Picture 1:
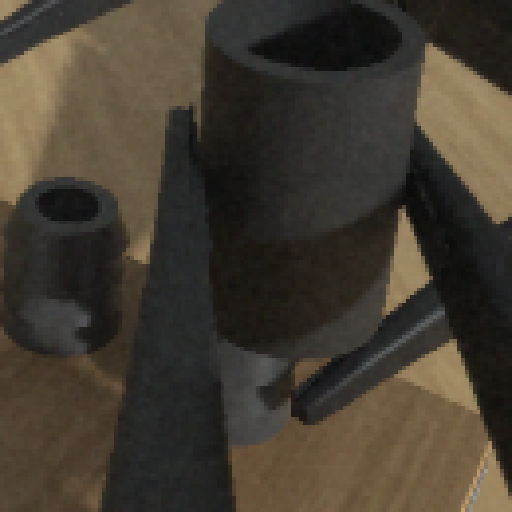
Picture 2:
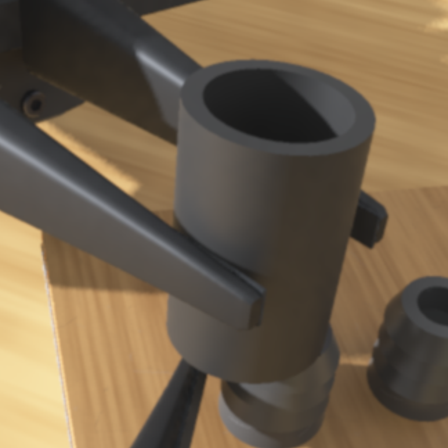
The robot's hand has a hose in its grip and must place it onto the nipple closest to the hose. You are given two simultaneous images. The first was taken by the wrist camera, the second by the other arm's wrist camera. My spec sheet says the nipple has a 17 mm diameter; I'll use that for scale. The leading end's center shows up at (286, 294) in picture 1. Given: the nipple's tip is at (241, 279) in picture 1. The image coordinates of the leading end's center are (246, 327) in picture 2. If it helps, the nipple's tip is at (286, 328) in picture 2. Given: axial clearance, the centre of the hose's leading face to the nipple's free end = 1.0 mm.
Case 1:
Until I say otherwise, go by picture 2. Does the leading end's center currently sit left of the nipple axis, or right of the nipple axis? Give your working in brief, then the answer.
Leading end at (246, 327), nipple at (286, 328)
Gap along the axis ≈ 1.0 mm
Pushed straight on, it lands at (246, 332)
Its miss has a component of 39.5 px left
Scale that way ≈ 7.07 px/mm
Offset = 39.5 / 7.07 = 5.6 mm
So: Left

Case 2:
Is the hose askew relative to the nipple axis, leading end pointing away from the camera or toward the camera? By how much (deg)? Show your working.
Leading end at (246, 327)
30 mm back along its center line: (274, 138)
If it were straight, that would be at (271, 149)
The difference has a component of 12.6 px away from the camera
At about 4.98 px/mm, that's 12.6 / 4.98 = 2.5 mm
Its tail end leans asin(2.5 / 30) = 5° that way, so its leading end points toward the camera
So: Toward, 5°

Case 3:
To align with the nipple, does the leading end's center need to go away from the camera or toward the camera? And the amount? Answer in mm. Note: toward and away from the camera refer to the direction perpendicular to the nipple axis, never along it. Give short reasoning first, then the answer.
Picture 2: leading end at (246, 327), nipple at (286, 328)
Picture 1: leading end at (286, 294), nipple at (241, 279)
Let g be the gap along the axis, d the offset away from picture 2's camera, and s the offset to the right in picture 2
s ≈ -5.6 mm
In picture 2 it looks -0.9 mm out along the axis: 0.69 g + 0.73 d + 0.03 s = -0.9
In picture 1 it looks -0.6 mm out along the axis: 0.81 g - 0.43 d + 0.41 s = -0.6
Solving: g = 1.0 mm, d = -2.0 mm
So: Away, 2.0 mm

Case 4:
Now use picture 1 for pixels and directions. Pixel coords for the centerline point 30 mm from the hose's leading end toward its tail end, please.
(310, 68)

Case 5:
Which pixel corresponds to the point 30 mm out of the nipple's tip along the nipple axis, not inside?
(277, 54)

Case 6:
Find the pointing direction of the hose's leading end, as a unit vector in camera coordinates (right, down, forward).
[-0.01, 0.89, 0.45]

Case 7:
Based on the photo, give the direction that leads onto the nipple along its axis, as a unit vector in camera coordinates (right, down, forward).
[-0.08, 0.91, 0.41]

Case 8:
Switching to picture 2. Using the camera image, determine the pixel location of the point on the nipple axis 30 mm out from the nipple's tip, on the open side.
(319, 155)

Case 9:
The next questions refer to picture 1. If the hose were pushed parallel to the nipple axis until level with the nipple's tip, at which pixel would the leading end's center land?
(285, 301)

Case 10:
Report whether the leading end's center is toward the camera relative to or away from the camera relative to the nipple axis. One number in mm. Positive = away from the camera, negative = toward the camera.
-2.3

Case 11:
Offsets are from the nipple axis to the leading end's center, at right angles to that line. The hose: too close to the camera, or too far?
Too close
